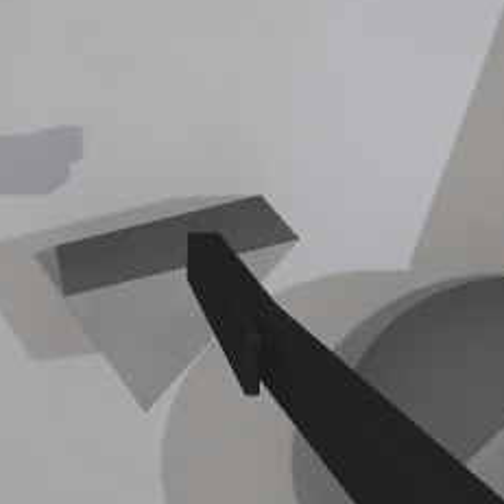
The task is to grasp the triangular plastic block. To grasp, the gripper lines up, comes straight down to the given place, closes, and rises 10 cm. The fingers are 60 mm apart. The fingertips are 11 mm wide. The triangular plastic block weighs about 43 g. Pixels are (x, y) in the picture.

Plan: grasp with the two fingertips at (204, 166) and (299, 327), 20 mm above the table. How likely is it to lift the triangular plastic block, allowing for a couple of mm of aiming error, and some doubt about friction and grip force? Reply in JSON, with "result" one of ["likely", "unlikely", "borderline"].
{"result": "likely"}
